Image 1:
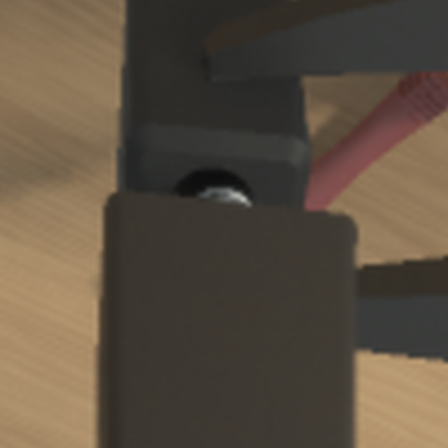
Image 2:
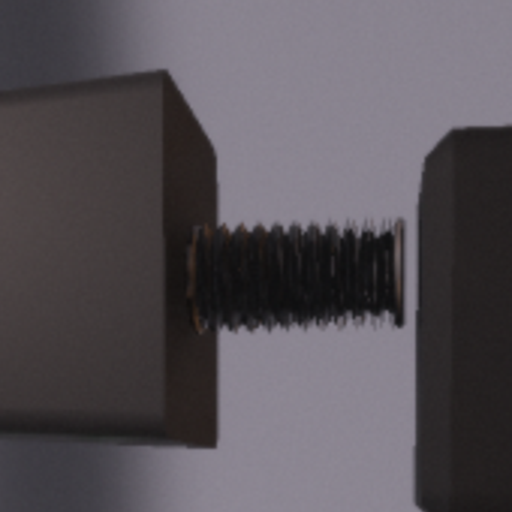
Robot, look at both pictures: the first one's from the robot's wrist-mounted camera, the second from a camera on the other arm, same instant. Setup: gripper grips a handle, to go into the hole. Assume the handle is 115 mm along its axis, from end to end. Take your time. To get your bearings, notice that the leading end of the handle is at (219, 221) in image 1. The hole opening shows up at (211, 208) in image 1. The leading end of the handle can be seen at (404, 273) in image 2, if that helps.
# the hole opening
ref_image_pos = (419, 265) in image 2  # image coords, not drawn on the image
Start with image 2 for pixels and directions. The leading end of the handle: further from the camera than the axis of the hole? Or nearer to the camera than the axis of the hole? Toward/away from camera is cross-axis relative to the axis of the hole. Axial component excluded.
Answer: nearer
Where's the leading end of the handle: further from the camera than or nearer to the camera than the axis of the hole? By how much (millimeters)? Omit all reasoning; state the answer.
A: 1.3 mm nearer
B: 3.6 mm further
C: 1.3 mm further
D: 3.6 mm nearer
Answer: A
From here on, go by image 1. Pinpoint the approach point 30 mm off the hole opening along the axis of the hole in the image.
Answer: (218, 357)
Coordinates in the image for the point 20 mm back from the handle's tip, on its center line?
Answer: (219, 318)
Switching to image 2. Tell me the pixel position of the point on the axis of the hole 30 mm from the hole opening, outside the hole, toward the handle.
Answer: (87, 273)
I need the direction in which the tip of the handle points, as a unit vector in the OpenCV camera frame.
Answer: [0.98, 0.01, -0.18]
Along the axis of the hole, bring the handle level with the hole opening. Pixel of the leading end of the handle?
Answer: (420, 272)
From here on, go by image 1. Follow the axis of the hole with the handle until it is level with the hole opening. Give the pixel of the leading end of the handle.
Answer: (219, 214)
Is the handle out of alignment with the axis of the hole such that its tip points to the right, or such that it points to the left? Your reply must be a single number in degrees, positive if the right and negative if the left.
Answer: 2
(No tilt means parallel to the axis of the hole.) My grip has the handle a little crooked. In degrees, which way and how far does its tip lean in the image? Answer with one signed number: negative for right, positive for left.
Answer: -2°
